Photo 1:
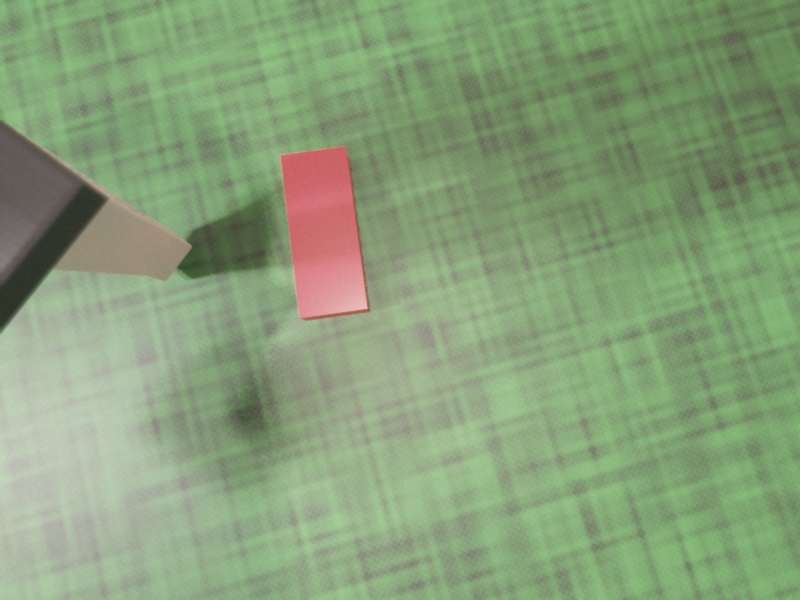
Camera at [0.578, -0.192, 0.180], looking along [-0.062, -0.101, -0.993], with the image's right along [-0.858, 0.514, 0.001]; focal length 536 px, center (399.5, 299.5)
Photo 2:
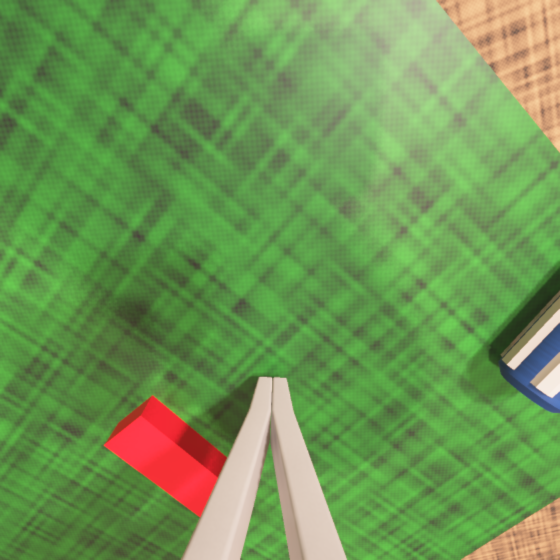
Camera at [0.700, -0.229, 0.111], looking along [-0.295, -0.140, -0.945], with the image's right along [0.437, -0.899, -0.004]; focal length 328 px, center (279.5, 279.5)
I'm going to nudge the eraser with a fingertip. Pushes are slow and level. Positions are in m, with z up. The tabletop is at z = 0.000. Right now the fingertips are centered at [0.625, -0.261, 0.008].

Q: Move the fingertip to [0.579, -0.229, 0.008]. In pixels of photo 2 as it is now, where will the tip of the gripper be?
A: [151, 448]

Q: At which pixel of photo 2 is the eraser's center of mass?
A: [178, 458]

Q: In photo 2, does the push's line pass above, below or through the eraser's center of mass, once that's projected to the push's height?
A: Above it

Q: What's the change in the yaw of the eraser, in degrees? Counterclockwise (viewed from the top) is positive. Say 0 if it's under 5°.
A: 39
